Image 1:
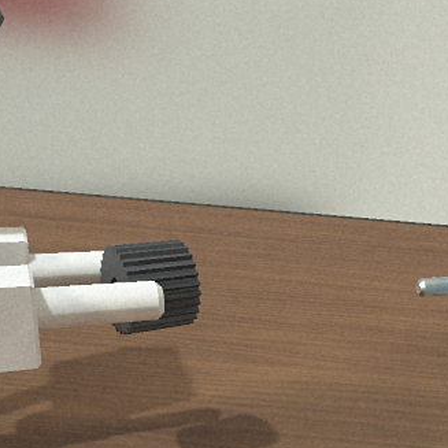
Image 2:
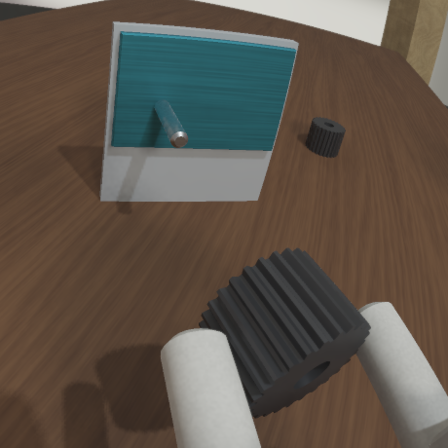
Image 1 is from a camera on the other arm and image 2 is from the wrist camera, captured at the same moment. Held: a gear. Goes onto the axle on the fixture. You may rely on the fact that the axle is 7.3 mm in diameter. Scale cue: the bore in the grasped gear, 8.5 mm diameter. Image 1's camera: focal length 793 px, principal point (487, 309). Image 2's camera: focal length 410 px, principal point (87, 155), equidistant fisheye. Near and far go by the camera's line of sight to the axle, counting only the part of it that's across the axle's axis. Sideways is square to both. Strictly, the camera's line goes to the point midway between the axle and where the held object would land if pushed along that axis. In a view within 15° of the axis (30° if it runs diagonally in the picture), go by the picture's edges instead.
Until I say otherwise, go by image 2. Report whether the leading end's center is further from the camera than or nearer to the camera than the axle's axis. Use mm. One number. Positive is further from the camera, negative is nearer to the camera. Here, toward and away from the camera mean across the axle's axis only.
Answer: -8.3
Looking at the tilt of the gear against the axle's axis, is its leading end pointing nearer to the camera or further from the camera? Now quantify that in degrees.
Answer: nearer, 7°
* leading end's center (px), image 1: (182, 282)
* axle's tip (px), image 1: (418, 288)
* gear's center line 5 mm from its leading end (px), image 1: (167, 284)
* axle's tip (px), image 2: (180, 141)
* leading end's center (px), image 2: (257, 298)
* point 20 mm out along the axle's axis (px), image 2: (193, 168)
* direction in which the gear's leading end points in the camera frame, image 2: [-0.26, -0.49, 0.83]
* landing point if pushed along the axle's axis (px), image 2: (173, 124)
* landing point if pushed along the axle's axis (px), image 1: (414, 267)
